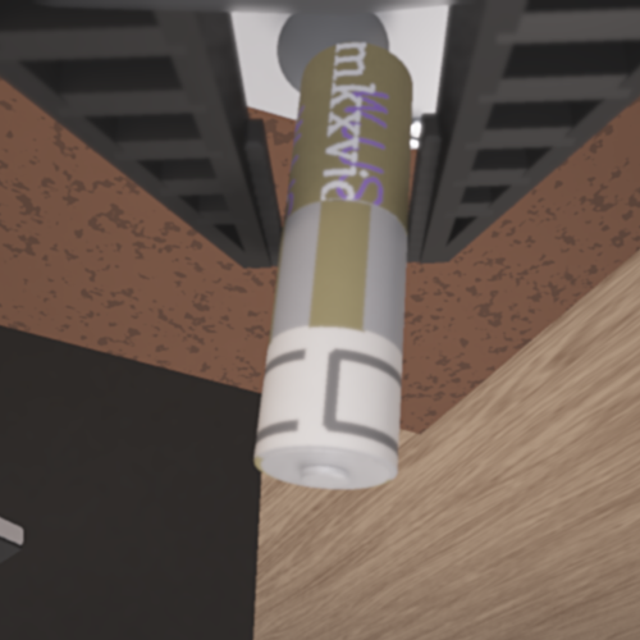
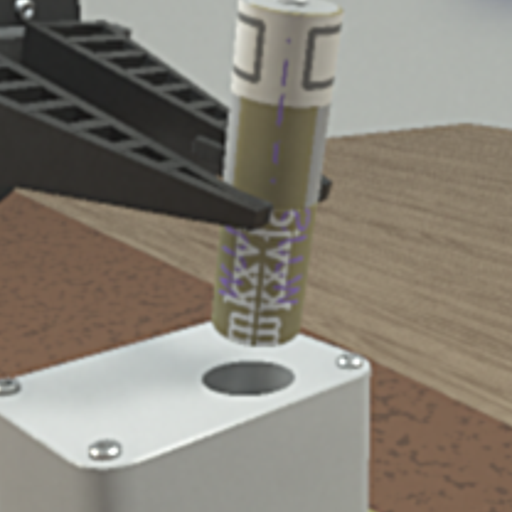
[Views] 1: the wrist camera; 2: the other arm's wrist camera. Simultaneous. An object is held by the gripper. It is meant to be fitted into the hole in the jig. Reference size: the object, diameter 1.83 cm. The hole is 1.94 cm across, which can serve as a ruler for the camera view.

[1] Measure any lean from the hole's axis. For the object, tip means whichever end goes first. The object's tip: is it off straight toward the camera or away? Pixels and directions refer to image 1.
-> Toward, by 11°.
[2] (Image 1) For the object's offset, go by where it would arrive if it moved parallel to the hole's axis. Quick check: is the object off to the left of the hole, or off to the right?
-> It's off to the right.
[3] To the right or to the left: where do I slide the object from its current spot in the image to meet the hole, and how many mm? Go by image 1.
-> To the left, 3.8 mm
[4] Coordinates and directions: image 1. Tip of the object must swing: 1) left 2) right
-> 1
